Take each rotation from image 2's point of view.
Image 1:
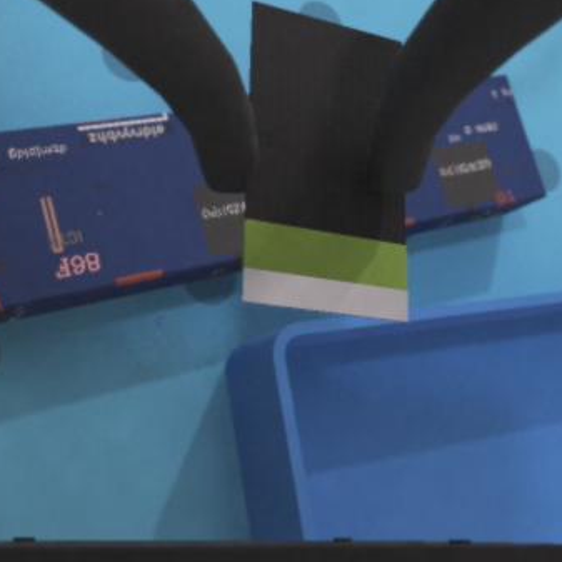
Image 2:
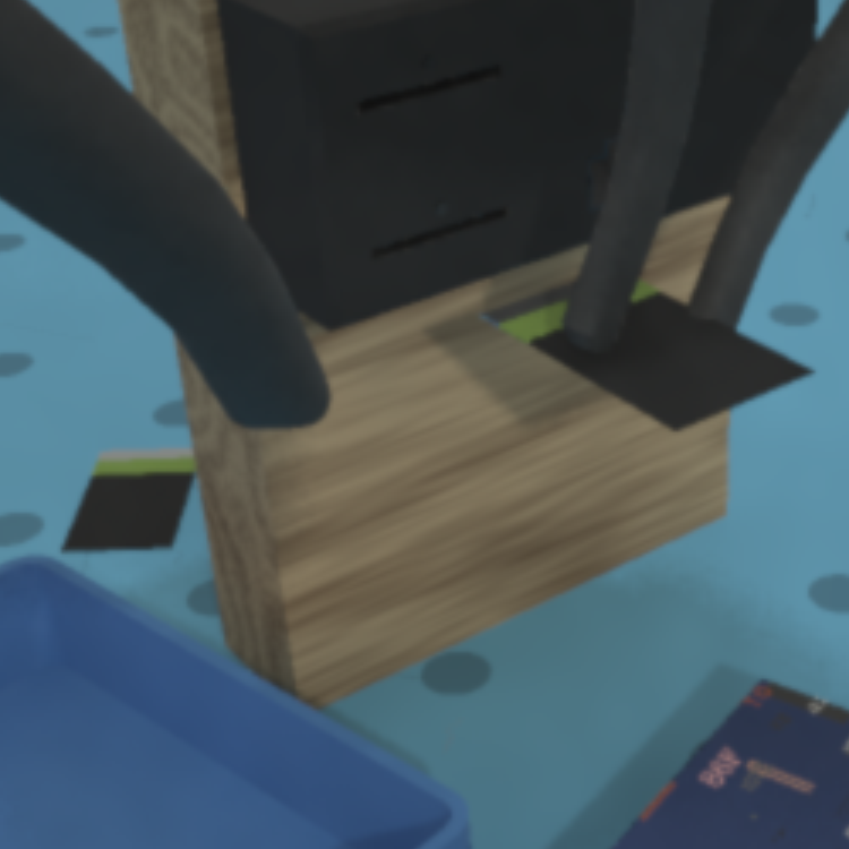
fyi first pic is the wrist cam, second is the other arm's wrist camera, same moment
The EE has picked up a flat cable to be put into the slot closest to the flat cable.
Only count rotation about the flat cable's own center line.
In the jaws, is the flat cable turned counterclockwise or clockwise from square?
Counterclockwise
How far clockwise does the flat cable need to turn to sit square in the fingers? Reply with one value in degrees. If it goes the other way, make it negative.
28
